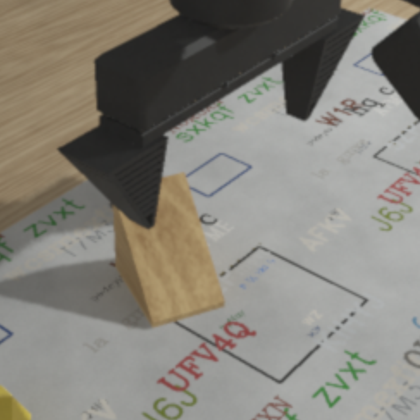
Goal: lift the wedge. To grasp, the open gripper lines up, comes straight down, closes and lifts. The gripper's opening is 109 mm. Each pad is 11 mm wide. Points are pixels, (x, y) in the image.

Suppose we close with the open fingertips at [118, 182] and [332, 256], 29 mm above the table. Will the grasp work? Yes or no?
No
